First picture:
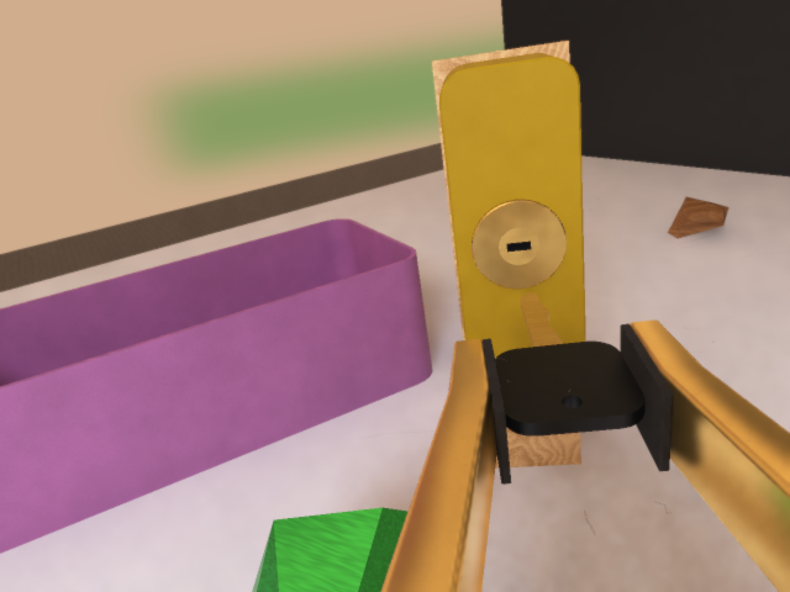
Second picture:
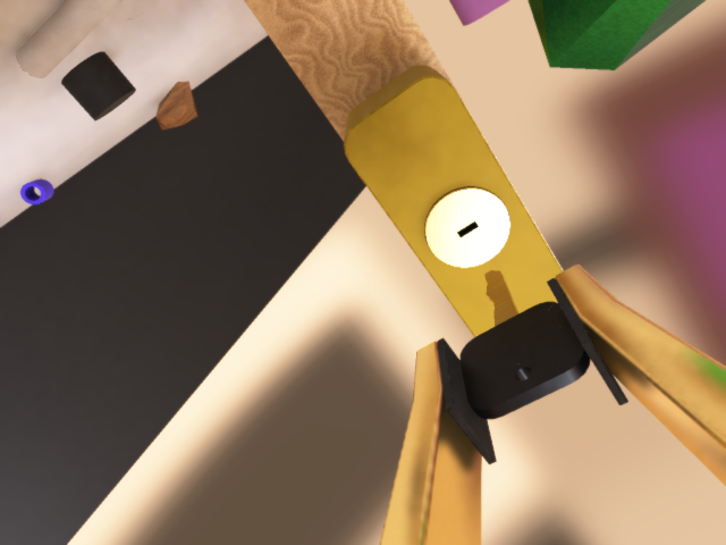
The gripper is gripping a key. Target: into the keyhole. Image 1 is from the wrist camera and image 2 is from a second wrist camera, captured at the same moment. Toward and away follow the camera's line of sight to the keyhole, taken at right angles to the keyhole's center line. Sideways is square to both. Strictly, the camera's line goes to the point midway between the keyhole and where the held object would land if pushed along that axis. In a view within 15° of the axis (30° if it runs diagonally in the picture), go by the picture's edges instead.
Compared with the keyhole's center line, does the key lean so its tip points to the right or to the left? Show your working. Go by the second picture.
Tip at [489, 275]
50 mm back along its center line: [526, 376]
If it were straight, that would be at [539, 378]
The difference has a component of 11.5 px to the left
At about 4.71 px/mm, that's 11.5 / 4.71 = 2.4 mm
Its back end leans asin(2.4 / 50) = 3° that way, so its tip points to the right
Answer: right
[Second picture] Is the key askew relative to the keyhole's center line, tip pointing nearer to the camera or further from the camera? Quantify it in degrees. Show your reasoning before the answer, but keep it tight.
Tip at [489, 275]
50 mm back along its center line: [526, 376]
If it were straight, that would be at [539, 378]
The difference has a component of 6.5 px nearer to the camera
At about 3.67 px/mm, that's 6.5 / 3.67 = 1.8 mm
Its back end leans asin(1.8 / 50) = 2° that way, so its tip points further from the camera
Answer: further, 2°
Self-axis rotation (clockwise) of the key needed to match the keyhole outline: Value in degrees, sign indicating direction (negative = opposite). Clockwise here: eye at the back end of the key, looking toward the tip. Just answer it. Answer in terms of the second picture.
0
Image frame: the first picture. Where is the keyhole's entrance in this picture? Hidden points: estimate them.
[518, 246]
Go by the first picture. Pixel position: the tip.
[531, 296]
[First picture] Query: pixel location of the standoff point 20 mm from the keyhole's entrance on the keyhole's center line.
[524, 268]
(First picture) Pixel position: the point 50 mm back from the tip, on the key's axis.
[571, 405]
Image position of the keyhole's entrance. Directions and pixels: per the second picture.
[467, 229]
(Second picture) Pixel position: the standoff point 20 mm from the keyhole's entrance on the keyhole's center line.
[478, 252]
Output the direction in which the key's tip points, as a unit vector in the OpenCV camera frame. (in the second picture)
[0.05, -0.44, 0.90]
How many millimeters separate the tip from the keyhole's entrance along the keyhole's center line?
38.4 mm
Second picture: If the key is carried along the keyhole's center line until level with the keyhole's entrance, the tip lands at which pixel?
[466, 227]
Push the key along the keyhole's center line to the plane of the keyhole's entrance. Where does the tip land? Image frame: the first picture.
[519, 249]
